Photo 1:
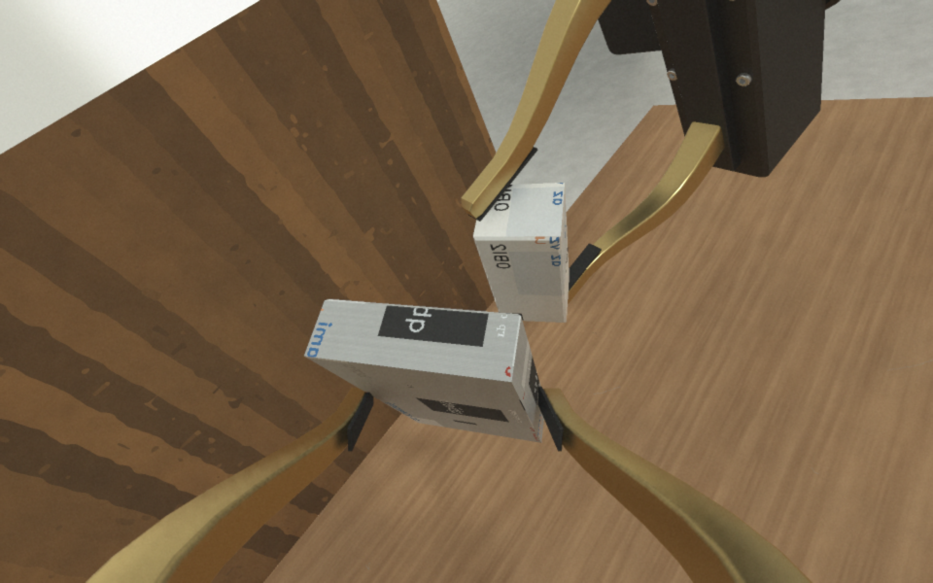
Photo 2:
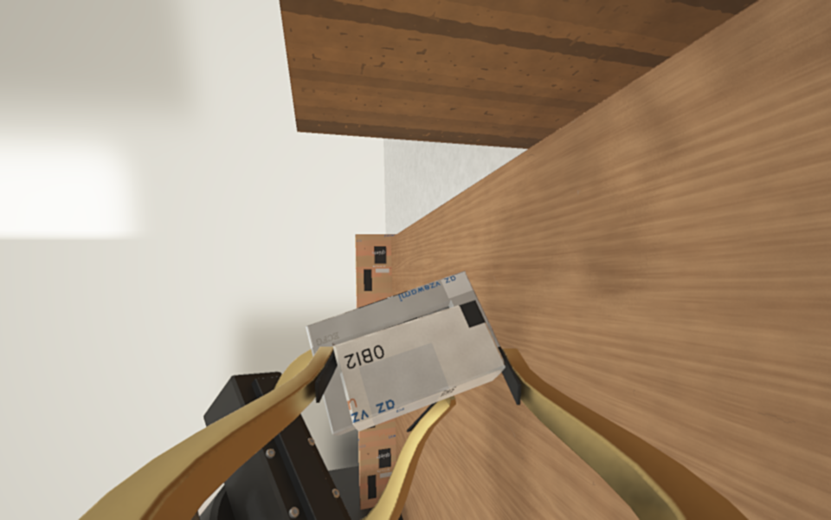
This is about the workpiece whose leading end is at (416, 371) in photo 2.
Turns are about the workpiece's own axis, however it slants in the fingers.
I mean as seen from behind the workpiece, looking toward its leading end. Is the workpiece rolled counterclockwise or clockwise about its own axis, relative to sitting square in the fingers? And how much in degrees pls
20.6° counterclockwise

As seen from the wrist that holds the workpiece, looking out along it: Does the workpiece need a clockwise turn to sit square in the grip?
yes

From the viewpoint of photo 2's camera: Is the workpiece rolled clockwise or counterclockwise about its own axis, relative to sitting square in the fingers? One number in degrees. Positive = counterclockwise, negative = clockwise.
20.6

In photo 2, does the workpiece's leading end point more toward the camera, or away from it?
away
